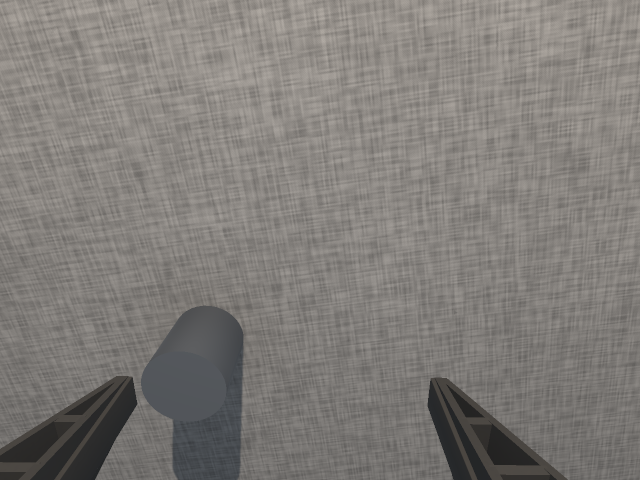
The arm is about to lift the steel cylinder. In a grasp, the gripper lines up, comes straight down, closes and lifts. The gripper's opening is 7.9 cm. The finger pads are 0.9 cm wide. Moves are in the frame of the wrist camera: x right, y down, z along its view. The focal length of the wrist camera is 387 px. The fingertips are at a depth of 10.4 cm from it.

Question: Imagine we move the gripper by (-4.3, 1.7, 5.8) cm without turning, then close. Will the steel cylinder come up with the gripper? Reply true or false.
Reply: true
